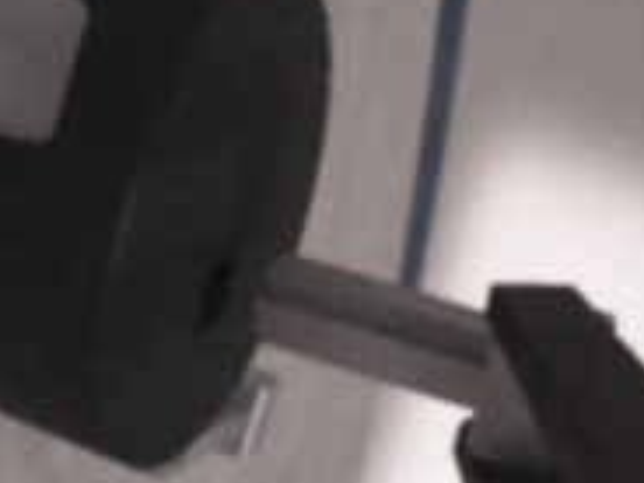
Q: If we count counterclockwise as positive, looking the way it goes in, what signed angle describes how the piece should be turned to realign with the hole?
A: 34°

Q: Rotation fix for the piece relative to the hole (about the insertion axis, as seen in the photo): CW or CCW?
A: CCW

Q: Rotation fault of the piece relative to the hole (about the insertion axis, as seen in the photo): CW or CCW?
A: CW

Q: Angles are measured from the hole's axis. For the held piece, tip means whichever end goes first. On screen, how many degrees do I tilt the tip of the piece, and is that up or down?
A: 2°, up

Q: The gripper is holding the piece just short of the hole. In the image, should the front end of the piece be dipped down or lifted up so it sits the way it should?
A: up

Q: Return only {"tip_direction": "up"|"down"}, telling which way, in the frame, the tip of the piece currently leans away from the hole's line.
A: {"tip_direction": "down"}

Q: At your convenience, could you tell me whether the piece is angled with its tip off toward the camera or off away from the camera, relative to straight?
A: Away

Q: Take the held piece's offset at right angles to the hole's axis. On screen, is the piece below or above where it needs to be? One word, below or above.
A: above
